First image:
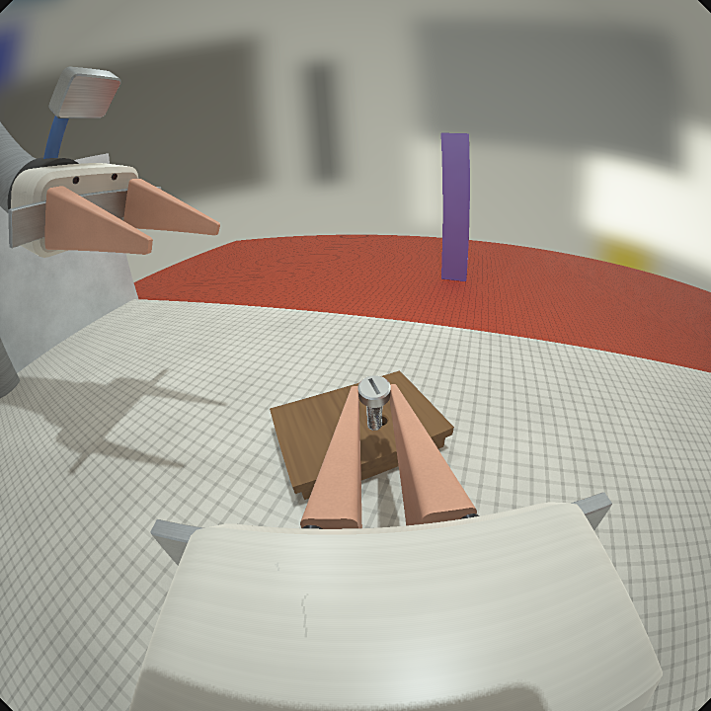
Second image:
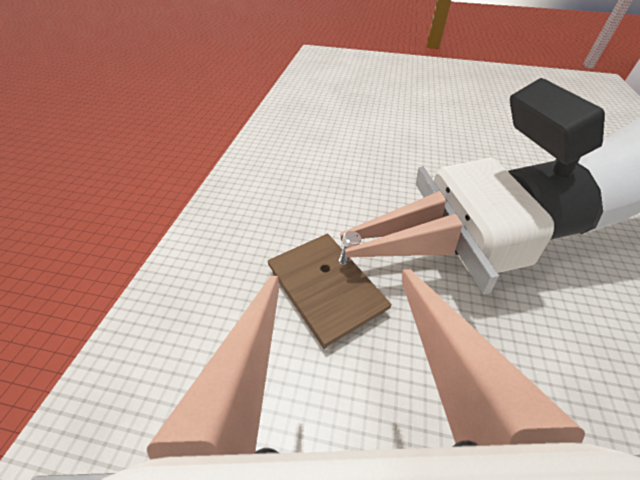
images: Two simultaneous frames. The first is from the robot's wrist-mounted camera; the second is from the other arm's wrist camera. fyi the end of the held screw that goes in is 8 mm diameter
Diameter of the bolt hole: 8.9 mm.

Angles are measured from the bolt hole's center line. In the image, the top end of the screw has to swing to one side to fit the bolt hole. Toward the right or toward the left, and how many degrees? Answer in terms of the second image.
Toward the left, 10.5°
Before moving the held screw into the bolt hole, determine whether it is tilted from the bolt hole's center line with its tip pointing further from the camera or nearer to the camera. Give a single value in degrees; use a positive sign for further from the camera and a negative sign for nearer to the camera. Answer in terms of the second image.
-3.5
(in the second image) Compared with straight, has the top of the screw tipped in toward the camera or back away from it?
It has tipped 3.5 degrees back away from the camera.
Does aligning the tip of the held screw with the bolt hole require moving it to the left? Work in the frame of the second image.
yes
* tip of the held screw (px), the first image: [374, 424]
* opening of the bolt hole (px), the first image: [380, 419]
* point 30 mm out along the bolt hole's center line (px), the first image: [379, 379]
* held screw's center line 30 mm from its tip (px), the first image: [374, 388]
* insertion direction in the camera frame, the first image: [0.06, 0.85, 0.52]
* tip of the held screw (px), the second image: [343, 261]
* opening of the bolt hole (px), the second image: [325, 268]
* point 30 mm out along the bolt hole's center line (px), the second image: [326, 245]
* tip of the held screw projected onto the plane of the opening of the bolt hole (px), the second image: [342, 269]
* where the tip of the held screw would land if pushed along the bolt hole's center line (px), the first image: [375, 438]
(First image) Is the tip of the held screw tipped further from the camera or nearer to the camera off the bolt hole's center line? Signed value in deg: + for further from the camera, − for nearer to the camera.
11.0
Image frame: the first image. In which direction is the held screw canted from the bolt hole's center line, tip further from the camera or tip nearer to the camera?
further
